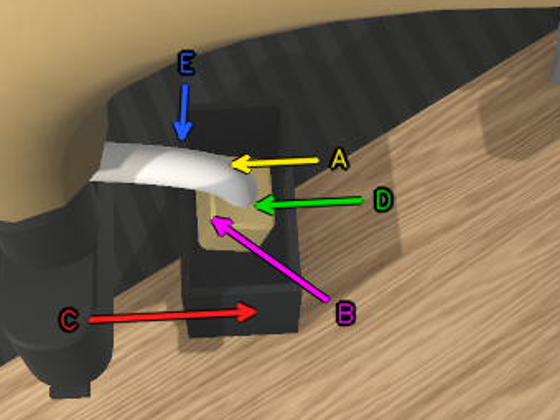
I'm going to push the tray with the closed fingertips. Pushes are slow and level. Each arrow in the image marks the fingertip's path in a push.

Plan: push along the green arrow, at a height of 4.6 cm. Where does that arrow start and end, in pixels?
From (360, 200) to (258, 205)

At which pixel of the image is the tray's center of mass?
(237, 223)

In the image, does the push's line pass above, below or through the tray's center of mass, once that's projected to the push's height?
Through it

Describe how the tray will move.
It slides along with almost no turn.
